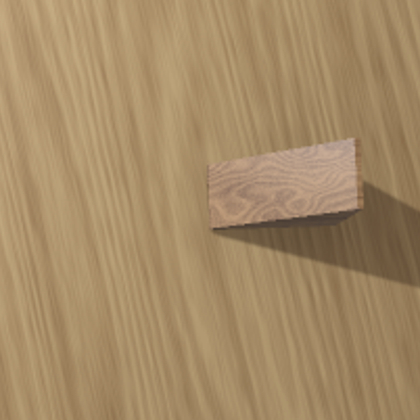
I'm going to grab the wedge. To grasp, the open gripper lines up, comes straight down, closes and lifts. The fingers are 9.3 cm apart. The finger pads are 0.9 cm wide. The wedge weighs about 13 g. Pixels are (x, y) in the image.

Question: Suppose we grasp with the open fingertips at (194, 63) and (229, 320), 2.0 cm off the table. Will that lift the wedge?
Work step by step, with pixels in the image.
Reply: Way in: clear.
Between the pads: nothing. They close 1.4 cm short of it.
Answer: No
